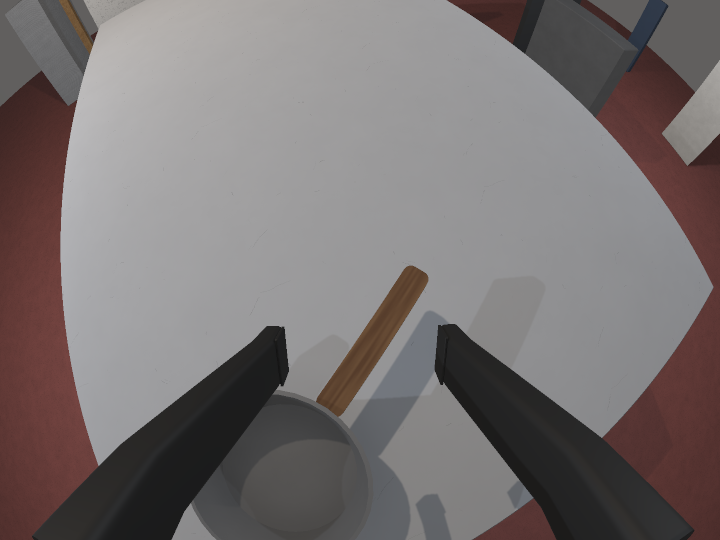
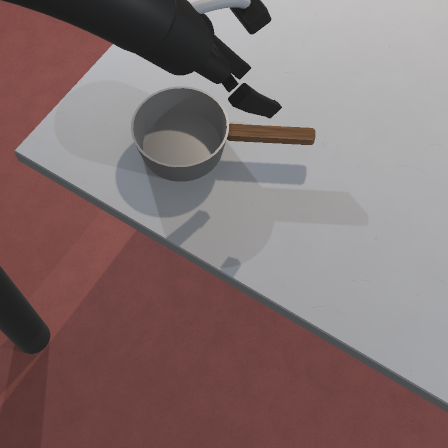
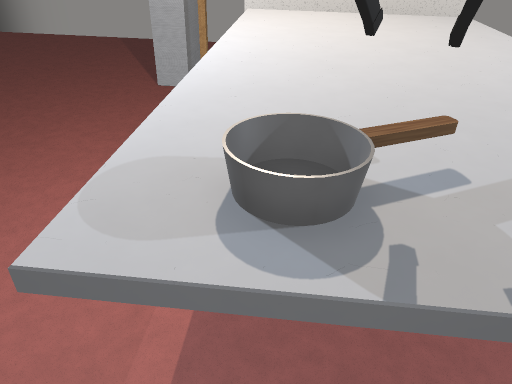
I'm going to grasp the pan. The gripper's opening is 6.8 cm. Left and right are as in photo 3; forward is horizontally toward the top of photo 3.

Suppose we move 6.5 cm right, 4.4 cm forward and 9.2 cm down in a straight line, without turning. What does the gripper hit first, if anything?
Nothing
